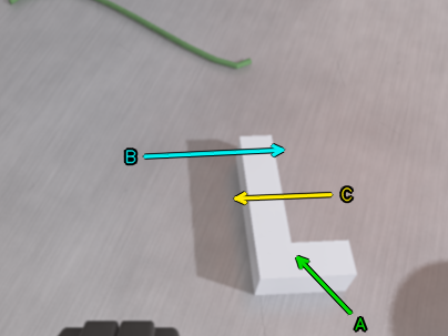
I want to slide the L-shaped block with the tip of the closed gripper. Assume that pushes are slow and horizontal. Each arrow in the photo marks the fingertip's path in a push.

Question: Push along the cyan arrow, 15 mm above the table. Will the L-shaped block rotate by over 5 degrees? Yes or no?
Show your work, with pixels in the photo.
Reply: The push goes from [145, 156] to [282, 150].
In the photo, it goes mostly right.
The center of mass is at [276, 224]. Projected to the push's height, it's at [278, 219].
The push's line passes above the center of mass.
Pushing right, above the center of mass, turns it clockwise.
Answer: Yes
